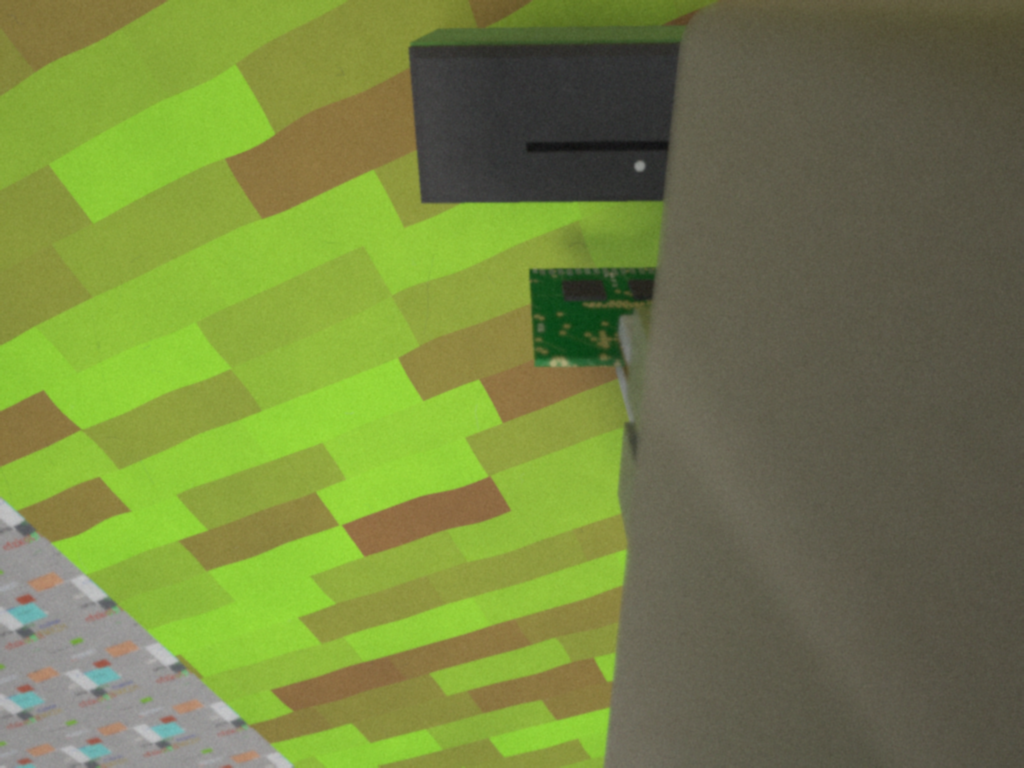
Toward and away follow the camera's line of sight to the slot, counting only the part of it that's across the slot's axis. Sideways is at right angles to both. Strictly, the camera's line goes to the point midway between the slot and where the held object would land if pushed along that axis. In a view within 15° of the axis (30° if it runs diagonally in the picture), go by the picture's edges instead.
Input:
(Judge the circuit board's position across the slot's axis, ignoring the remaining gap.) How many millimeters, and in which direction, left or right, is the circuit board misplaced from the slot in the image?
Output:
13.7 mm, left
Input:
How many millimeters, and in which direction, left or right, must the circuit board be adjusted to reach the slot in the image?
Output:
13.7 mm, right
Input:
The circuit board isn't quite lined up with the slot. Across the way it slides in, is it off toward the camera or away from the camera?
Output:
away
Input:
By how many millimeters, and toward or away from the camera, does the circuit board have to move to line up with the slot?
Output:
22.8 mm toward the camera.
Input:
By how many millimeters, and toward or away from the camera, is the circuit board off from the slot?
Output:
22.8 mm away from the camera.
